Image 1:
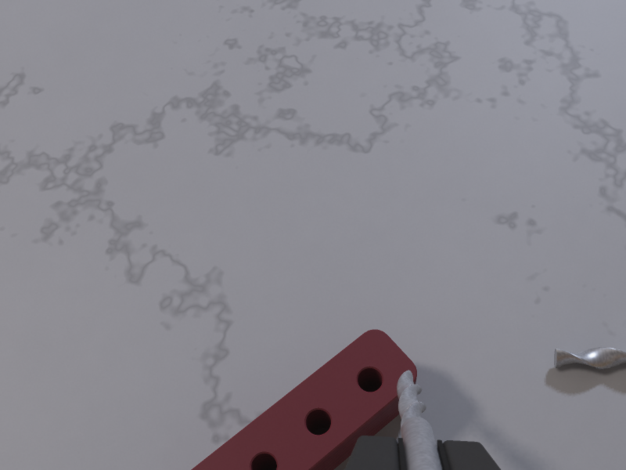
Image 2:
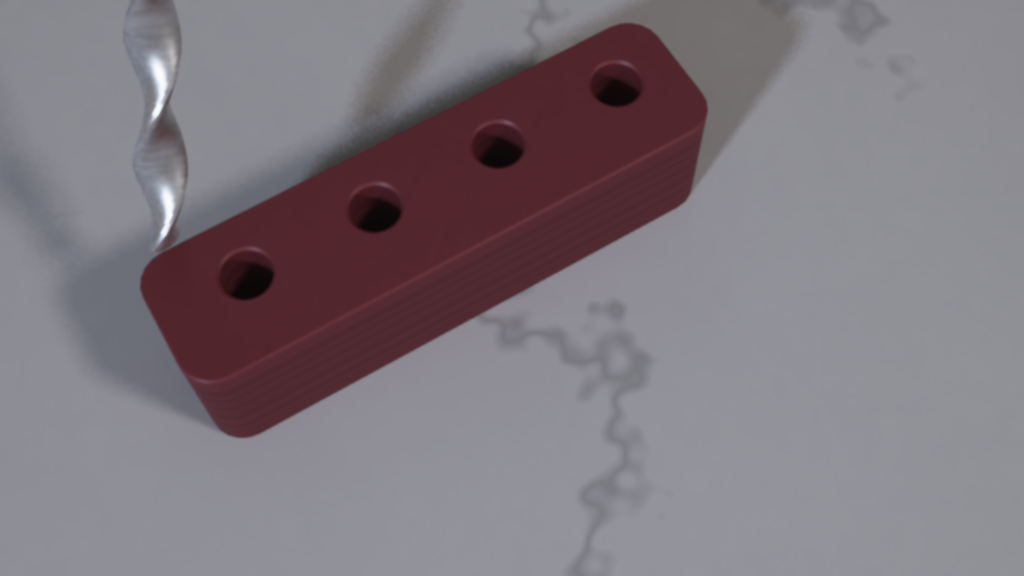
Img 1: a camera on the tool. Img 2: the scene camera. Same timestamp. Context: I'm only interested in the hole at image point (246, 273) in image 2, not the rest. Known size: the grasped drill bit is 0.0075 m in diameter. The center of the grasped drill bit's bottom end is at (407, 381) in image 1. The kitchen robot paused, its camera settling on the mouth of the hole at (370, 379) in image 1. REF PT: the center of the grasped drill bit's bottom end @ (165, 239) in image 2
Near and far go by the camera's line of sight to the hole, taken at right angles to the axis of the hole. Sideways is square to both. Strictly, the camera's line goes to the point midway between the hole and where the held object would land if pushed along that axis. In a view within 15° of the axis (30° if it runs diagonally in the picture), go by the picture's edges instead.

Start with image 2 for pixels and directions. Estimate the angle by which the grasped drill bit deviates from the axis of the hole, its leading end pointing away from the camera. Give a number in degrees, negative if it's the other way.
-26

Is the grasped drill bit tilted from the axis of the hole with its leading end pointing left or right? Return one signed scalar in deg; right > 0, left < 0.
-19

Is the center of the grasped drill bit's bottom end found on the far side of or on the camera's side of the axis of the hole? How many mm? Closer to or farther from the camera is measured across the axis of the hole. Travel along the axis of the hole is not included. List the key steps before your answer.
Image 2: leading end at (165, 239), hole at (246, 273)
Image 1: leading end at (407, 381), hole at (370, 379)
Let g be the gap along the axis, d the offset away from image 2's camera, and s the offset to the right in image 2
s ≈ -8.3 mm
In image 2 it looks 9.1 mm out along the axis: 0.48 g + 0.88 d + 0.04 s = 9.1
In image 1 it looks -0.9 mm out along the axis: 0.32 g - 0.76 d - 0.56 s = -0.9
Solving: g = 3.5 mm, d = 8.8 mm
So: far side, 8.8 mm

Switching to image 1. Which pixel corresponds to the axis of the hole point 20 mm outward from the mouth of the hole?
(369, 357)

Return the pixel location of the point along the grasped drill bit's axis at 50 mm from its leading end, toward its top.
(416, 432)

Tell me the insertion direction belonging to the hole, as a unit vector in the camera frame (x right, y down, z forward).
[0.08, 0.51, 0.86]

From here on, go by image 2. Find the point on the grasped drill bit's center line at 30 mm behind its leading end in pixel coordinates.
(152, 45)

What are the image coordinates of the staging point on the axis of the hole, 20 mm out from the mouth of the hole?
(216, 206)

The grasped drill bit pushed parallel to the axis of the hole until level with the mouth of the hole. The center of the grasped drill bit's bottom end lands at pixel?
(170, 250)

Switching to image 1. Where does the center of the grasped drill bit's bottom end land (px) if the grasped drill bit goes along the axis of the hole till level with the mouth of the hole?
(407, 385)
